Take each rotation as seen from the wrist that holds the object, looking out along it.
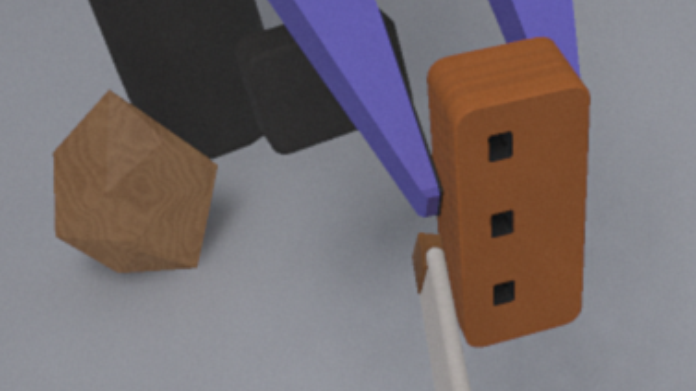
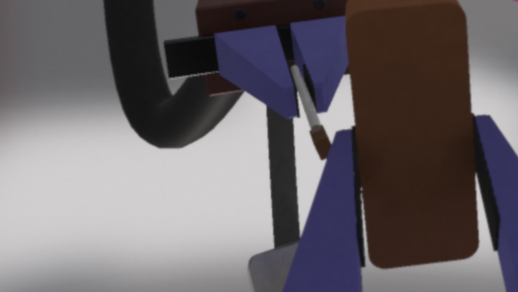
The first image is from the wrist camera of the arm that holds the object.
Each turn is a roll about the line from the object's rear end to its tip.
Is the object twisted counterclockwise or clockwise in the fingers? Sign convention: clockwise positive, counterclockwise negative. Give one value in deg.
17
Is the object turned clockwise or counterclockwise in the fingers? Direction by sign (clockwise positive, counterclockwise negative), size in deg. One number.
17
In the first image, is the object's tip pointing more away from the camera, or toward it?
Away
